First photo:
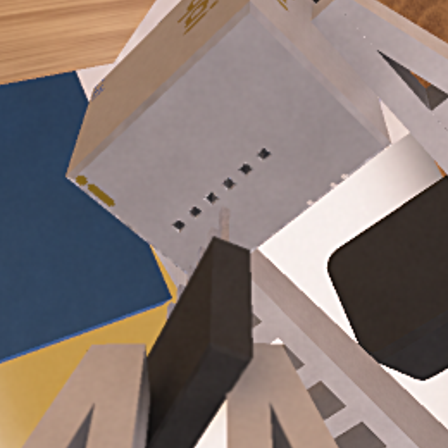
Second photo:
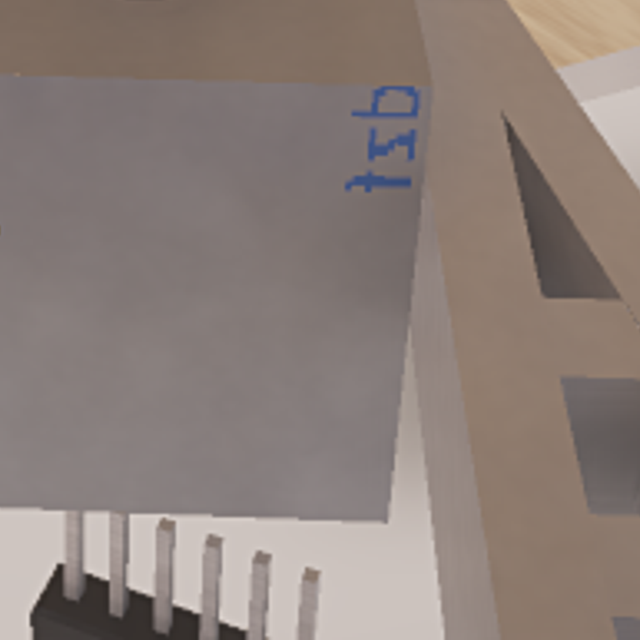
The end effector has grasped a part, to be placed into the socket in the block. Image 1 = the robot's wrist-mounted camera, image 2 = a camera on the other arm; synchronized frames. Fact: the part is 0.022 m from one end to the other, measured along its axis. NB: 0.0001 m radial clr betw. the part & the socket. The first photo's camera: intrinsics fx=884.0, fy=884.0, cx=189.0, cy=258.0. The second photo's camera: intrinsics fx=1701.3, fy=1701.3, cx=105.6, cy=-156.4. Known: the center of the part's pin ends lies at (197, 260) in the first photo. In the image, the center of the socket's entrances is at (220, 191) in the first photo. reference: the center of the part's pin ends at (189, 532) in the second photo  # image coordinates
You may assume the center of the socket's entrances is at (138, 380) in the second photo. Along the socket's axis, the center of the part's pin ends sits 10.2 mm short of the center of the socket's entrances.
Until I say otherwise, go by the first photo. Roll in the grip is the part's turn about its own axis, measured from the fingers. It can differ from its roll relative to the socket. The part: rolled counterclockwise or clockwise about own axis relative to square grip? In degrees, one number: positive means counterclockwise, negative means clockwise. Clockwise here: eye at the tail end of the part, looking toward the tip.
-26
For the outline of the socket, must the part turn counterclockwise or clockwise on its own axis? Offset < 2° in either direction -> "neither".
Clockwise
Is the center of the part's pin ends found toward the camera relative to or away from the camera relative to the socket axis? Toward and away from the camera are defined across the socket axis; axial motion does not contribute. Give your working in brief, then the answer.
The first photo: tip at (197, 260), socket at (220, 191)
The second photo: tip at (189, 532), socket at (138, 380)
Let g be the gap along the axis, d the offset away from the first photo's camera, and s the offset to the right in the first photo
s ≈ -2.0 mm
In the first photo it looks 6.8 mm out along the axis: 0.52 g + 0.85 d + 0.02 s = 6.8
In the second photo it looks 2.7 mm across the axis (right is positive): 0.72 d - 0.69 s = 2.7
Solving: g = 10.2 mm, d = 1.8 mm
Answer: Away
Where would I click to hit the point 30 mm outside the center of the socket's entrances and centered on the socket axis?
(212, 388)
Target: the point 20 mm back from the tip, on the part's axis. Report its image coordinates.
(188, 405)
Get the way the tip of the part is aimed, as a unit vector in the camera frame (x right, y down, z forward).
[0.04, -0.58, 0.81]
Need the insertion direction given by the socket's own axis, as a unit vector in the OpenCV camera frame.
[0.05, -0.58, 0.81]
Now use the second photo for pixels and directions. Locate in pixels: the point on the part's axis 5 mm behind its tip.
(186, 602)
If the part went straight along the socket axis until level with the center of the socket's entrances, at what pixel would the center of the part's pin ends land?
(194, 378)
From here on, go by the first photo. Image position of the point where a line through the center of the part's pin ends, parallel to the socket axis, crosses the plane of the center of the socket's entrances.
(201, 204)
